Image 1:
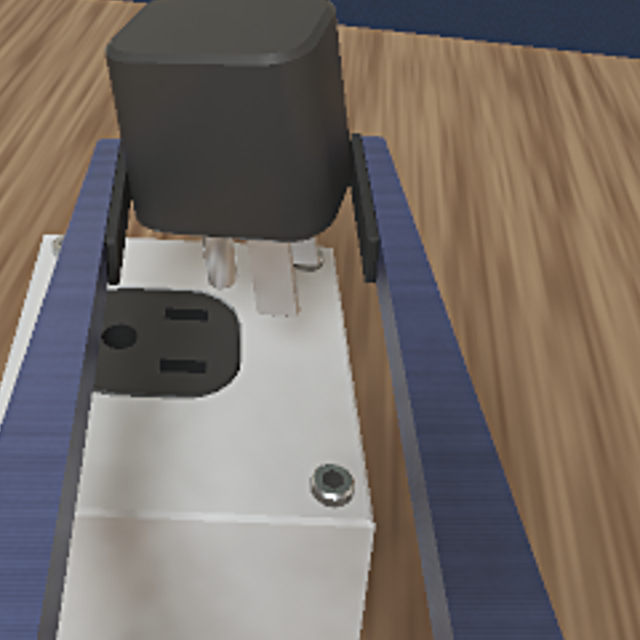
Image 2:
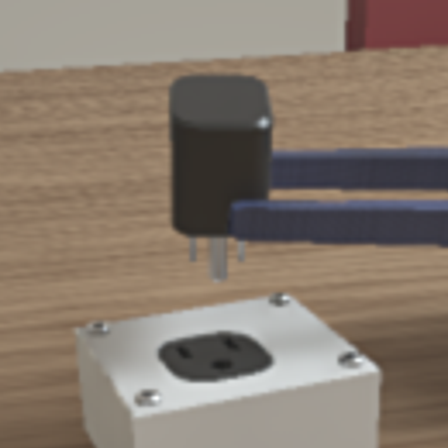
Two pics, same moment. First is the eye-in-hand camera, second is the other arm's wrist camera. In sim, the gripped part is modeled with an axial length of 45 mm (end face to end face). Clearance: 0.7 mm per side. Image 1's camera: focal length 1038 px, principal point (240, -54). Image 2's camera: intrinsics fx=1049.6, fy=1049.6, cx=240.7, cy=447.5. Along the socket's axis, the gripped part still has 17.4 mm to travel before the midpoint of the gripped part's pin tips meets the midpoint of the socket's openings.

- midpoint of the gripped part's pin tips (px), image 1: (258, 284)
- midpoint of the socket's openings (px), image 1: (154, 338)
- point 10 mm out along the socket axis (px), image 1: (156, 289)
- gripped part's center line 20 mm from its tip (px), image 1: (242, 174)
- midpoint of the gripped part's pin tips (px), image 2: (217, 266)
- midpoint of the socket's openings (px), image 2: (214, 355)
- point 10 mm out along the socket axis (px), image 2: (213, 319)
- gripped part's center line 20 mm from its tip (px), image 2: (218, 196)
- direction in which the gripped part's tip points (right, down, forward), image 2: [-0.03, 0.77, 0.64]
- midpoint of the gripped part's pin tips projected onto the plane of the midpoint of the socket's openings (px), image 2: (219, 328)
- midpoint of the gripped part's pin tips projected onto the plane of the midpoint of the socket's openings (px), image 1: (251, 373)
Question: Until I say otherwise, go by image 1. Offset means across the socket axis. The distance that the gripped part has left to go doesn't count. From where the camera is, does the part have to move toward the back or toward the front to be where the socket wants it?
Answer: back
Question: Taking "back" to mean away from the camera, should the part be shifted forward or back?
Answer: back
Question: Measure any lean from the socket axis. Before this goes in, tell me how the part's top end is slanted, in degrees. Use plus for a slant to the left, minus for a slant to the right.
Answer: +11°
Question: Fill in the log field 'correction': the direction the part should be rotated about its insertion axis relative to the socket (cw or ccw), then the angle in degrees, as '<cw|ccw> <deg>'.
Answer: ccw 18
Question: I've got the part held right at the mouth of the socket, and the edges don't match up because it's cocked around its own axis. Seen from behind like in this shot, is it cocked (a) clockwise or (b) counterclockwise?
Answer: a
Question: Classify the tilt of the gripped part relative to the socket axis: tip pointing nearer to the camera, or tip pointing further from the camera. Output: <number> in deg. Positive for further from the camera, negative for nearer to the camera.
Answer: -1
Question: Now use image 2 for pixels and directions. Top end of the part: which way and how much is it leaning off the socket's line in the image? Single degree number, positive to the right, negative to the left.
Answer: 2°
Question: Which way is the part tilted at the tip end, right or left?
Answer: Left
